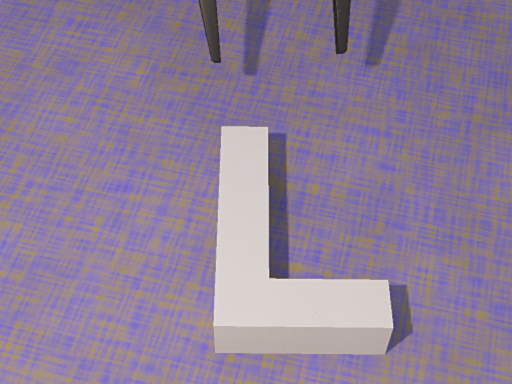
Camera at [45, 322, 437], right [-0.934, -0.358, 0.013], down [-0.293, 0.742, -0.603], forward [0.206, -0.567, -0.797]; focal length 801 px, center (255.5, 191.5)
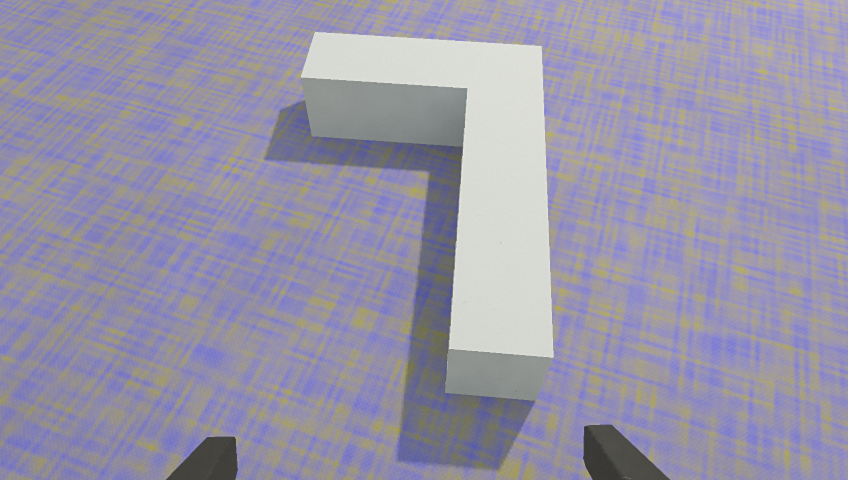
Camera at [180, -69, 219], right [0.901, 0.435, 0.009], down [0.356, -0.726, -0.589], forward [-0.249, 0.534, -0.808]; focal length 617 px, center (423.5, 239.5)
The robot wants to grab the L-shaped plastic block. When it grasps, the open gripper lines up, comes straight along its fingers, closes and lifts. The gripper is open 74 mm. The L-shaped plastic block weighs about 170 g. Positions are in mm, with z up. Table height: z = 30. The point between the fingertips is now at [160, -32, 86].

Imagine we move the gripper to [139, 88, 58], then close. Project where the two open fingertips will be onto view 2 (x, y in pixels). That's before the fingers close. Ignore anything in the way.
[404, 148] and [607, 144]

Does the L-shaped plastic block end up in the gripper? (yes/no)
yes

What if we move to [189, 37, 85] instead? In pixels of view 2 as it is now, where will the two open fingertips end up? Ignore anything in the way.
[486, 263] and [764, 256]
